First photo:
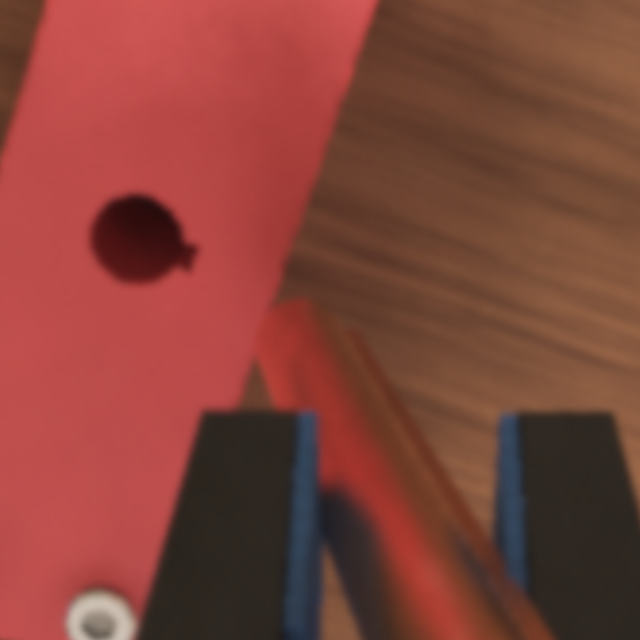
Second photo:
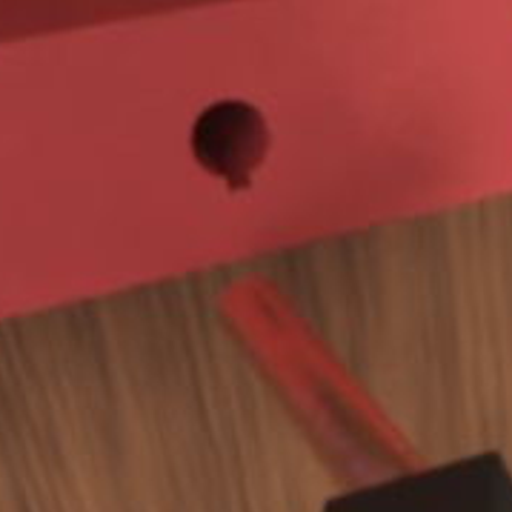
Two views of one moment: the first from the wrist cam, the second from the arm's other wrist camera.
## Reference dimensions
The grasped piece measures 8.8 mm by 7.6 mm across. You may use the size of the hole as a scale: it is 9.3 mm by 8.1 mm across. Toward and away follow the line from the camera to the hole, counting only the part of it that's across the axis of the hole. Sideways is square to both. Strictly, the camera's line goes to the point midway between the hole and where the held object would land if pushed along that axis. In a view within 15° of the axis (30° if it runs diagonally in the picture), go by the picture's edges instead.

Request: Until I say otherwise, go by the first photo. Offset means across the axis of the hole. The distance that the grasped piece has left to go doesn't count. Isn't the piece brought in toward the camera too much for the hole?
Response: No
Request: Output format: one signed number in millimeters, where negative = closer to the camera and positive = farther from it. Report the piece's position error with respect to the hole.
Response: 1.4
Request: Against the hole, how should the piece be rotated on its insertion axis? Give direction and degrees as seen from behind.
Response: Clockwise 19°
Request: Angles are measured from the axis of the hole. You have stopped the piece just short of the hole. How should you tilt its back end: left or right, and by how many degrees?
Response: Left, 8°
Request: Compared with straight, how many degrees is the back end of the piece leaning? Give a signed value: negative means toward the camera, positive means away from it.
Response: -7°
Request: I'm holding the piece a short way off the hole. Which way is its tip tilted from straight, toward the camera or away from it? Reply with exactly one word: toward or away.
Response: away
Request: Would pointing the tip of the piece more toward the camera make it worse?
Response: No
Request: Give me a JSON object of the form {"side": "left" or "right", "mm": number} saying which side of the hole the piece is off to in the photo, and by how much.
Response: {"side": "right", "mm": 16.1}
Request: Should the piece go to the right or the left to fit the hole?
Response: It should go to the left.
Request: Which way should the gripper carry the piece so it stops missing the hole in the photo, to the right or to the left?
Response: It should carry it to the left.
